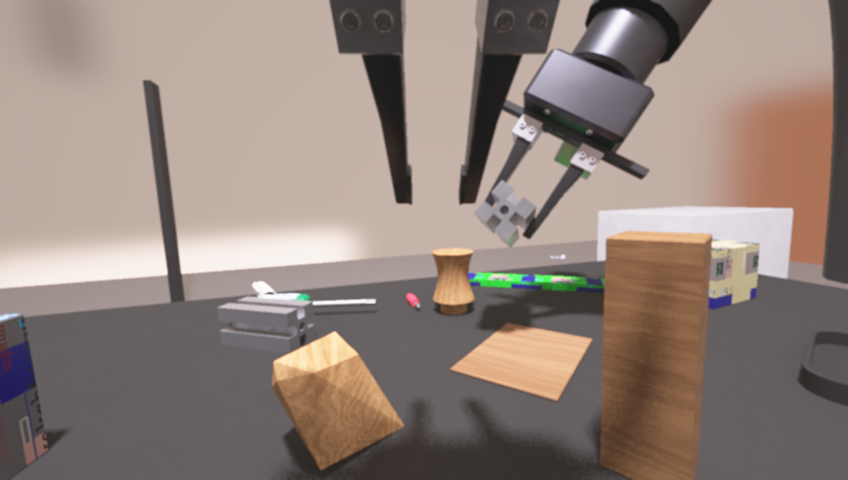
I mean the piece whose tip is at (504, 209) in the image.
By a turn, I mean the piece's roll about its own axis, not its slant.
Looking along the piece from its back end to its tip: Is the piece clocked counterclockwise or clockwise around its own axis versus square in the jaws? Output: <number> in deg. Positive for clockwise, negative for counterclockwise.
-8.0
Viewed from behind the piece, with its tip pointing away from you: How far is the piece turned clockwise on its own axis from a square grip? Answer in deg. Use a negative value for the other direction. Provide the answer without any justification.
-8.0
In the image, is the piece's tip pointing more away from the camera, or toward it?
toward
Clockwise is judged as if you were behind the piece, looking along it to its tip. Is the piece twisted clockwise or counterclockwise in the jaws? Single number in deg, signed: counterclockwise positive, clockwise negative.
8.0
